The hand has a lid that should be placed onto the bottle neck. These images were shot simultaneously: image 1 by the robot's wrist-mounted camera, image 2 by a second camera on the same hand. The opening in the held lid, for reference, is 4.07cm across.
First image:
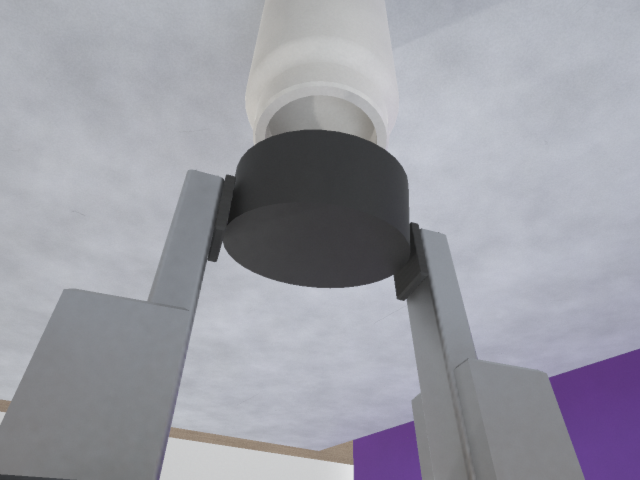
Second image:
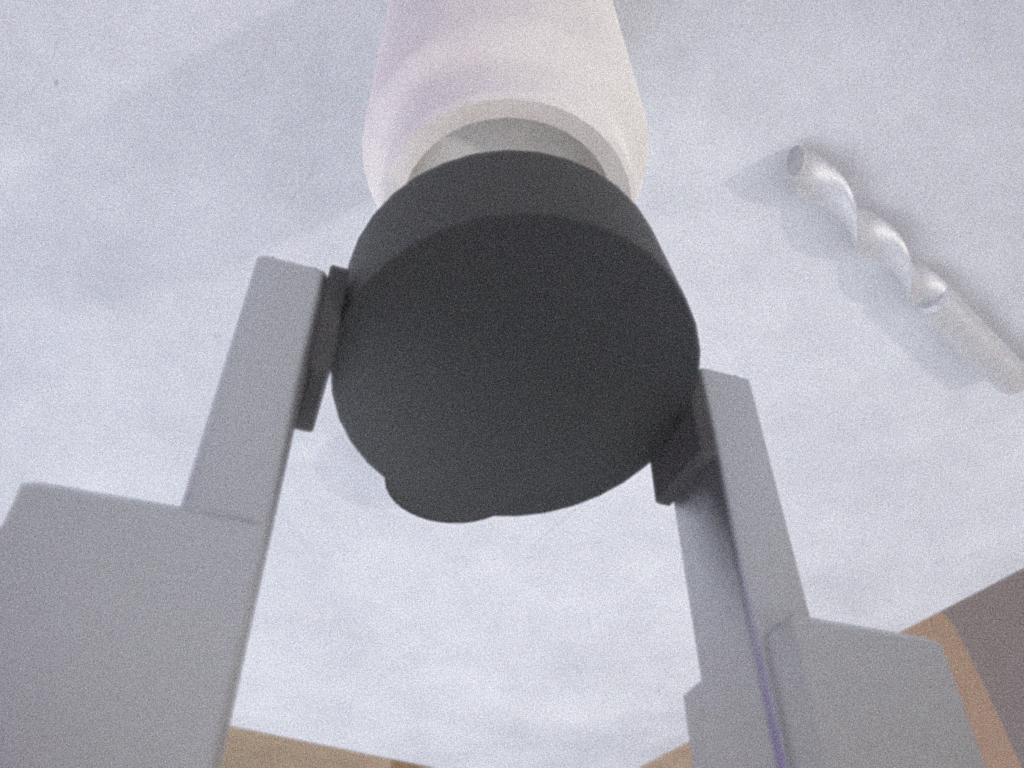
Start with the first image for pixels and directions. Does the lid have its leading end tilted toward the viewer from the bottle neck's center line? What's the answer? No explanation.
yes
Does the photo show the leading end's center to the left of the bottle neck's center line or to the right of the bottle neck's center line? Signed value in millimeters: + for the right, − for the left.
0.5
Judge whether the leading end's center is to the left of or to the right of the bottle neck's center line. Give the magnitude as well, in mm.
0.5 mm right
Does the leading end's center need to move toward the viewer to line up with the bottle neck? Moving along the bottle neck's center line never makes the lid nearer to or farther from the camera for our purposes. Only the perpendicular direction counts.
no
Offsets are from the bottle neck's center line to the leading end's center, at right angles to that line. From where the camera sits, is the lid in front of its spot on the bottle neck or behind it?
in front
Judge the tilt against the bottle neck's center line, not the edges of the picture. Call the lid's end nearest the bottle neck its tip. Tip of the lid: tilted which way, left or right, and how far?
3° to the right
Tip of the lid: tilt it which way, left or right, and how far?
3° to the left
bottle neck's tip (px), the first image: x=320, y=143
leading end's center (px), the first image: x=321, y=188
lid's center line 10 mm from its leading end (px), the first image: x=318, y=221
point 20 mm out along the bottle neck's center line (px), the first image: x=319, y=193
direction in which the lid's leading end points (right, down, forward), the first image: [0.07, -0.88, 0.47]
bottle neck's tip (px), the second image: x=507, y=216
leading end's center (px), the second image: x=506, y=305
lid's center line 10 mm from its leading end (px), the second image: x=512, y=344
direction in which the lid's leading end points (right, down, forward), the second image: [-0.07, -0.59, 0.80]
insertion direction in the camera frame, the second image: [-0.02, -0.71, 0.70]
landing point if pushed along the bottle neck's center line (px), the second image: x=504, y=225
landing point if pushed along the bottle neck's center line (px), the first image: x=322, y=139
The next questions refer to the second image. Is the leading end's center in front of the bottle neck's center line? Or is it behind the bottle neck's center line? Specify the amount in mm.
1.6 mm behind
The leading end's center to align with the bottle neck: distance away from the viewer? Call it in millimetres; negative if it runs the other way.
-1.6
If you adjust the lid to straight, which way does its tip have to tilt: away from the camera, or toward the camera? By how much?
Toward the camera, 9 degrees
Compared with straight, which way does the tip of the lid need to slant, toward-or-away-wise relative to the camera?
Toward the camera
